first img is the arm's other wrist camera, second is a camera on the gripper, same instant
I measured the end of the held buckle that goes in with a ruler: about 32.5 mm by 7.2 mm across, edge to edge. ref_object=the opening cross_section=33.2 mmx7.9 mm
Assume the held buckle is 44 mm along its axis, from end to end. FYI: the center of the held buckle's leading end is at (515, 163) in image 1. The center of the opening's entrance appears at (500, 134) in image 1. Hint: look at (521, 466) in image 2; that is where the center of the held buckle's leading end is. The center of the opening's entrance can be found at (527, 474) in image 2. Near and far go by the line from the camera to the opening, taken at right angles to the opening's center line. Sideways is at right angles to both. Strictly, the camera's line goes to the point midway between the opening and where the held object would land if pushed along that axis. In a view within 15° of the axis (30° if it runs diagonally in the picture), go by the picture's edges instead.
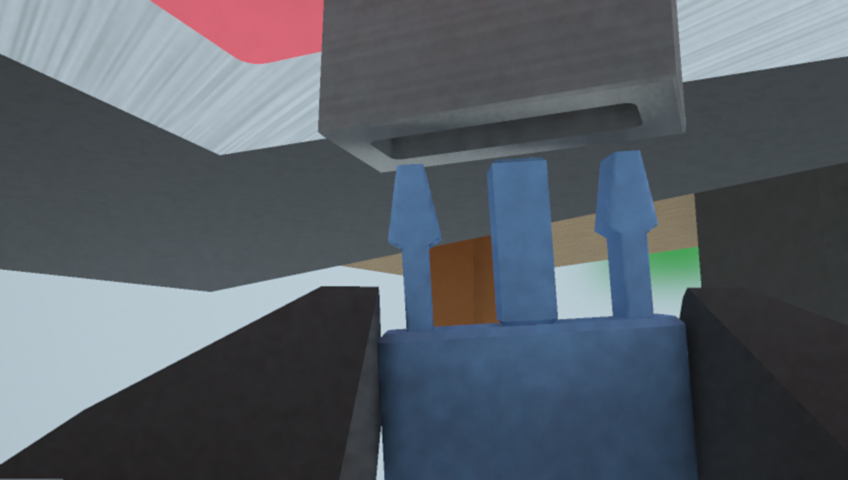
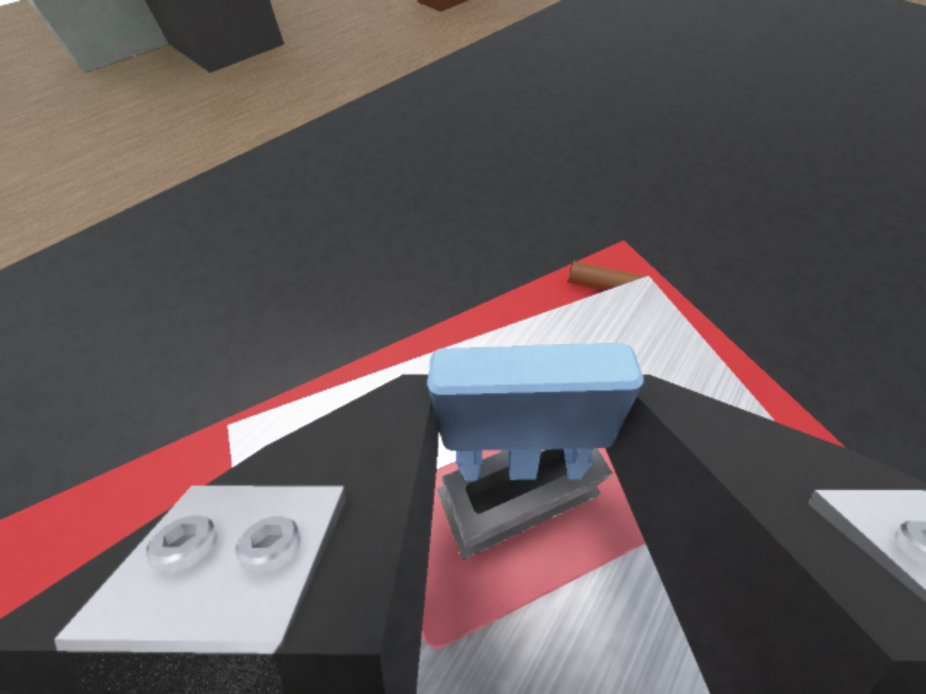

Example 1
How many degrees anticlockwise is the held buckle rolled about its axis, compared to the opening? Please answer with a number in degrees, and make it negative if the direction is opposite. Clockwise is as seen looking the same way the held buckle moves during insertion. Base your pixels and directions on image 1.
-23
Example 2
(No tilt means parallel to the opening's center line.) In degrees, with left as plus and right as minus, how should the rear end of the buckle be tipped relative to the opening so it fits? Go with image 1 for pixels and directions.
+3°
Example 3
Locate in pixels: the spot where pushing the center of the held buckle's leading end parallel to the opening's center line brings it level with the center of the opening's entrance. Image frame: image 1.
(514, 138)
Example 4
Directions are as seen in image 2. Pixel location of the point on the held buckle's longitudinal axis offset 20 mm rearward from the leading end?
(525, 429)
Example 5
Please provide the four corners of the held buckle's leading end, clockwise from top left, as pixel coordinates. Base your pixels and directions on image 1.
(396, 165), (641, 150), (624, 161), (399, 175)
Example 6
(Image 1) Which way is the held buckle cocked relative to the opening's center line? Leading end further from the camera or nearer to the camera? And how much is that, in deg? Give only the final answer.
Nearer, 9 deg
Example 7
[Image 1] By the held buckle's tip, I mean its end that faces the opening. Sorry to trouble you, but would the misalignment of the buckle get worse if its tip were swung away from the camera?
No
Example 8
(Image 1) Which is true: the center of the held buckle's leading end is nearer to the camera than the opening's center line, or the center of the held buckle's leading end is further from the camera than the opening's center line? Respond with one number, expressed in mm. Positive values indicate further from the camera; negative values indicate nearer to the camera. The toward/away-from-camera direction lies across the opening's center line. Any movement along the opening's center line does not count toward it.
1.5
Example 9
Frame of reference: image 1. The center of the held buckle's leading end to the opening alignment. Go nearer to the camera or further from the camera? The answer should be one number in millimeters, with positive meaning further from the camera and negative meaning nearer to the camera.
-1.5
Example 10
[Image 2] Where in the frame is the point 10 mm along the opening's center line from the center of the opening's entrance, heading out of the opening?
(533, 464)
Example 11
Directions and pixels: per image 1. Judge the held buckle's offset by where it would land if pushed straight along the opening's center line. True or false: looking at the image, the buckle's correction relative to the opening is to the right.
False
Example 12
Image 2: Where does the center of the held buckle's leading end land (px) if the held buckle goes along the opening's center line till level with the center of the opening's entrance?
(520, 469)
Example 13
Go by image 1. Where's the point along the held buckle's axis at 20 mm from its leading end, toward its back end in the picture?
(526, 324)
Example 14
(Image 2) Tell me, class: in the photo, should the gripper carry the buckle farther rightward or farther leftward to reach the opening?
It should carry it farther rightward.
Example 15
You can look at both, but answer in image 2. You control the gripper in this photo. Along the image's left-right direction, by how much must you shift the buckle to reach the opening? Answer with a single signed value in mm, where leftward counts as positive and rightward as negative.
-2.3 mm
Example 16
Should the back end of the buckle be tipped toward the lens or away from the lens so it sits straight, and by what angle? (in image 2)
Toward the lens, 5°
